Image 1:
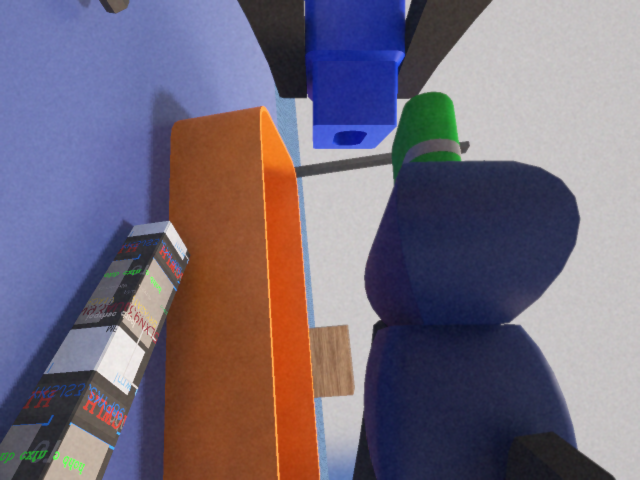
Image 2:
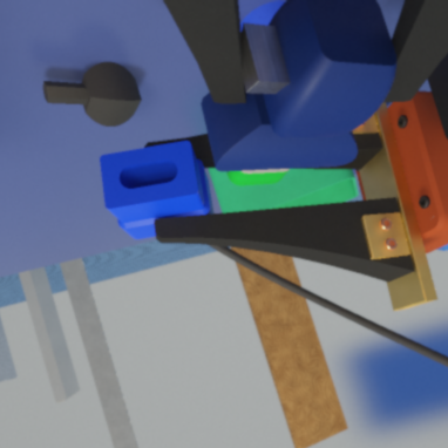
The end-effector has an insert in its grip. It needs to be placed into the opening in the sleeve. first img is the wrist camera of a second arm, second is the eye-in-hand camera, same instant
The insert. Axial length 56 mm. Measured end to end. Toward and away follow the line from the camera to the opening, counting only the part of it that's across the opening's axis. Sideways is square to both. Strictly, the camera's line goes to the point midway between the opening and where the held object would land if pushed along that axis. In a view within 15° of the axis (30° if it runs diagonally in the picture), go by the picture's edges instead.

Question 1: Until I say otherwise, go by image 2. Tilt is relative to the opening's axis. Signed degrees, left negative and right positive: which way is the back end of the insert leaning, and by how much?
+21°
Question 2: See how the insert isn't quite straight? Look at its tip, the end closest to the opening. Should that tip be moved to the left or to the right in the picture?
Right
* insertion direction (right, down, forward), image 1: [-0.01, -1.00, -0.08]
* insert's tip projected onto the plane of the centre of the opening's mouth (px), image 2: (255, 180)
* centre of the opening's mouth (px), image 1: (348, 138)
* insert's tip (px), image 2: (254, 174)
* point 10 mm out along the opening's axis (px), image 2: (138, 159)
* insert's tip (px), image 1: (418, 127)
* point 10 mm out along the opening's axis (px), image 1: (348, 177)
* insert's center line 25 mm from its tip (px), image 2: (286, 125)
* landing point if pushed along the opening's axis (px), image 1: (419, 97)
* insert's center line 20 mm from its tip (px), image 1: (430, 242)
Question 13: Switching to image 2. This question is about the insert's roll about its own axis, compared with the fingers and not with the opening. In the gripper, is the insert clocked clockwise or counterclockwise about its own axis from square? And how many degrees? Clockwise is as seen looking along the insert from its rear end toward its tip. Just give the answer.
14° counterclockwise
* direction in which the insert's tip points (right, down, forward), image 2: [-0.36, 0.25, 0.90]
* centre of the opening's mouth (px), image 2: (148, 174)
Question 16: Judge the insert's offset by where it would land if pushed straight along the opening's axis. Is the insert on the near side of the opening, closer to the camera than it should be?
Yes
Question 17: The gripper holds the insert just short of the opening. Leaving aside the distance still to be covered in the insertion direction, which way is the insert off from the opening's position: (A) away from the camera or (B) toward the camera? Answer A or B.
B
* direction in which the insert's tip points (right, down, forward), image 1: [-0.01, -0.96, 0.29]
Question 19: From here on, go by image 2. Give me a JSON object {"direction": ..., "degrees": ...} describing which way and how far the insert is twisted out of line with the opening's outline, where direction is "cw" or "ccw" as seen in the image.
{"direction": "ccw", "degrees": 3}
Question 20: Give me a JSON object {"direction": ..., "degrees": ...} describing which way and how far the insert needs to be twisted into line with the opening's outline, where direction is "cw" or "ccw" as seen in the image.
{"direction": "cw", "degrees": 3}
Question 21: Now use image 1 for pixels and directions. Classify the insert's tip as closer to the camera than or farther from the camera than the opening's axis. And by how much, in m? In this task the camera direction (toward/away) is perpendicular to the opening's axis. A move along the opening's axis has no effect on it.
0.0309 m closer
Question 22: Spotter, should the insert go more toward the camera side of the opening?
No
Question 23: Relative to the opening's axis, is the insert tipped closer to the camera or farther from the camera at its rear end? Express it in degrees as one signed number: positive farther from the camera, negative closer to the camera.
-21
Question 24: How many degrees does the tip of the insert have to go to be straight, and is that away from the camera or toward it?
21°, toward the camera
